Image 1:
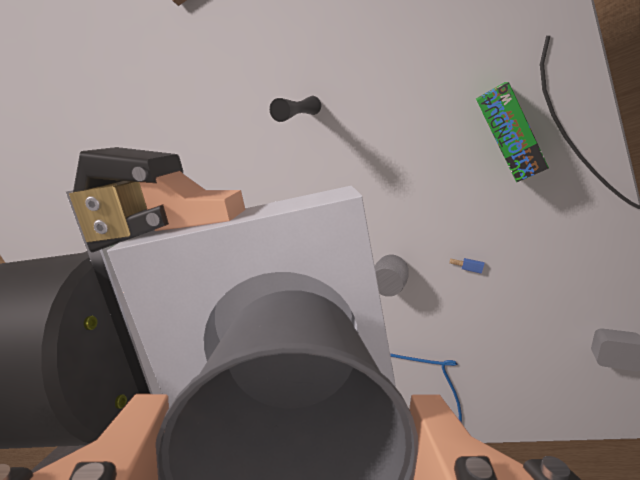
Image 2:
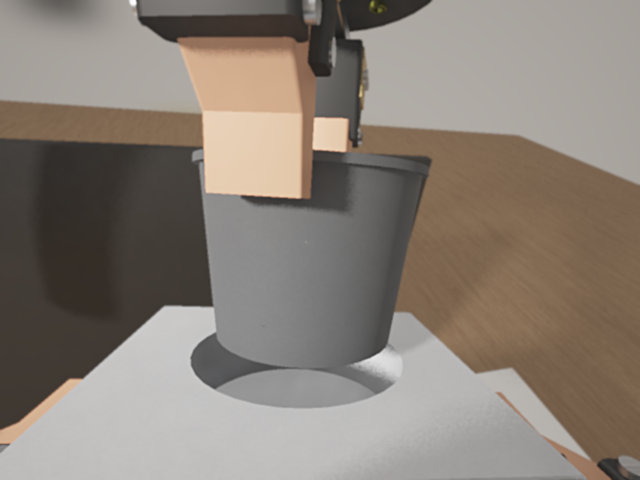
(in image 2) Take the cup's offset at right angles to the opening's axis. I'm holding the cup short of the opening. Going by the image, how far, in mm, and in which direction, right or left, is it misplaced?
1 mm, right
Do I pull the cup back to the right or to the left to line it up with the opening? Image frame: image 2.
left
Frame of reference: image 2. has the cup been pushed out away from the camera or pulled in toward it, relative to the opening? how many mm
pushed out away from the camera, 3 mm
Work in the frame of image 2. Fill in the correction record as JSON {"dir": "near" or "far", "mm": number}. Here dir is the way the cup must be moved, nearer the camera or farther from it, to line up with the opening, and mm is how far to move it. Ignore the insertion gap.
{"dir": "near", "mm": 3}
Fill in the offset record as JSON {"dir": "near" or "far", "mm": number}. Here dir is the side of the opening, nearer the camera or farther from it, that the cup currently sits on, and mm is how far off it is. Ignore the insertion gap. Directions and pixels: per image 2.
{"dir": "far", "mm": 3}
